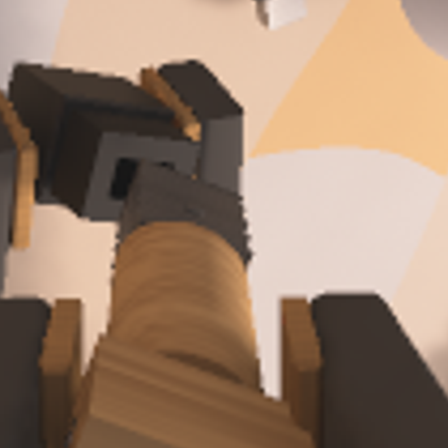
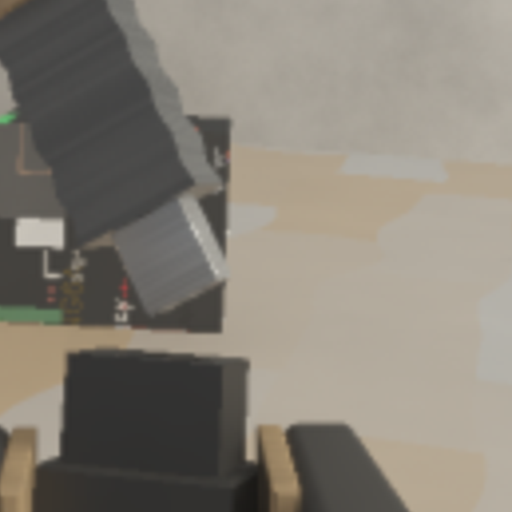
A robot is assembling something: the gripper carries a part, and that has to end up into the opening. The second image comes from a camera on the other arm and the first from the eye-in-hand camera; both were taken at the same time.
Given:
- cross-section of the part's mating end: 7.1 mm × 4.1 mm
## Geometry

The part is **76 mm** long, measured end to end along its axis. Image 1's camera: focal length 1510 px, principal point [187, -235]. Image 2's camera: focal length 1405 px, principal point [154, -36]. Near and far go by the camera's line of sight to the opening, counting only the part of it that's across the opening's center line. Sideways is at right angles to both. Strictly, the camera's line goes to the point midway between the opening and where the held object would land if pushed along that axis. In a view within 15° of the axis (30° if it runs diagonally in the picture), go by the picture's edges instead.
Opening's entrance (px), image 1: [141, 181]
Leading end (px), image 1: [180, 190]
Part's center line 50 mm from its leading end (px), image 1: [182, 361]
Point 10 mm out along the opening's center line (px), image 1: [183, 211]
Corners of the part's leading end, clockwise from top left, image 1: [157, 162], [216, 184], [203, 218], [144, 196]
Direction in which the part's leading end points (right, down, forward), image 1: [-0.01, 0.01, 1.00]
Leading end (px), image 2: [190, 296]
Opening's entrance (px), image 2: [160, 355]
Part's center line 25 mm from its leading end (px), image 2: [71, 41]
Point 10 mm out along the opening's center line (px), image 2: [166, 235]
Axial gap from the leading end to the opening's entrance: 5.0 mm
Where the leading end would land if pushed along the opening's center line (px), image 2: [187, 356]
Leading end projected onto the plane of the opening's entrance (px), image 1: [159, 175]
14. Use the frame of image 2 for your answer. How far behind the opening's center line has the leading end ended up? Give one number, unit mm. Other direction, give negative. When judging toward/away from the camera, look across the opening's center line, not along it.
0.3
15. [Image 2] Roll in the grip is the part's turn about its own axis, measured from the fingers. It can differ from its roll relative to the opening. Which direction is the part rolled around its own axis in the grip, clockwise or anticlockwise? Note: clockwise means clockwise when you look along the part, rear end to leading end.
Clockwise
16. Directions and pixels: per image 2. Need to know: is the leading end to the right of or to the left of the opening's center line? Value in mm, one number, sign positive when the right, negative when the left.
2.3
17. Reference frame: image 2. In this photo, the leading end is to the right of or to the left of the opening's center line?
Right
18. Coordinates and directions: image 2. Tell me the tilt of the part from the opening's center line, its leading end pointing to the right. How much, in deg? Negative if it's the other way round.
29
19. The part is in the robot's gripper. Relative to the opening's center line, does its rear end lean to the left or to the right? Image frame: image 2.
Left
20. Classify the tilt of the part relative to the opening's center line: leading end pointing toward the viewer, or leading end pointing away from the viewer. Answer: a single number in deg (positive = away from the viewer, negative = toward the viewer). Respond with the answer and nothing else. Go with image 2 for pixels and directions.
-7
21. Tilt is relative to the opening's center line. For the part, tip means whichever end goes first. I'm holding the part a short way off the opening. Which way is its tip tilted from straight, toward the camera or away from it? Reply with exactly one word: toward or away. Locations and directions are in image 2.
toward
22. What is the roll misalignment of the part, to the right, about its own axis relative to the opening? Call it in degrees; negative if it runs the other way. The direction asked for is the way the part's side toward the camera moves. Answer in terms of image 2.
-6
